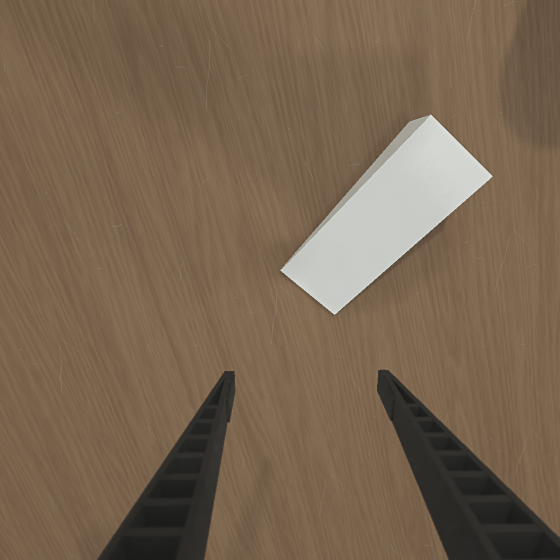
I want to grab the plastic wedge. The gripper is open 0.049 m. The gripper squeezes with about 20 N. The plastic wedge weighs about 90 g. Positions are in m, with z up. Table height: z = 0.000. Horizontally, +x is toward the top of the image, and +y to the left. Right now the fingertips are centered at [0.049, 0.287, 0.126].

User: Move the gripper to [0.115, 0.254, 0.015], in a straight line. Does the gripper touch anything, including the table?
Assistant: Yes.

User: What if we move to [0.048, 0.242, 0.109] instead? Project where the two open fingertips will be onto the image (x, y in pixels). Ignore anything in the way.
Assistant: [356, 360] and [482, 359]

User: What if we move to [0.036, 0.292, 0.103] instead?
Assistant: [227, 382] and [347, 381]

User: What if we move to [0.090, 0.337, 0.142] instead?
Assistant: [43, 279] and [221, 278]

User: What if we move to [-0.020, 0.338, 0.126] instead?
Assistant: [108, 540] and [233, 539]

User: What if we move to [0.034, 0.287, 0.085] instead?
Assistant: [244, 364] and [353, 363]

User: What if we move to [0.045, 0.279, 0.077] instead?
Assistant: [262, 334] and [367, 333]

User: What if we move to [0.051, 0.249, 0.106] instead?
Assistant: [335, 348] and [460, 348]

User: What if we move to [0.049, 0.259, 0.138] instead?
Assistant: [318, 401] and [473, 400]
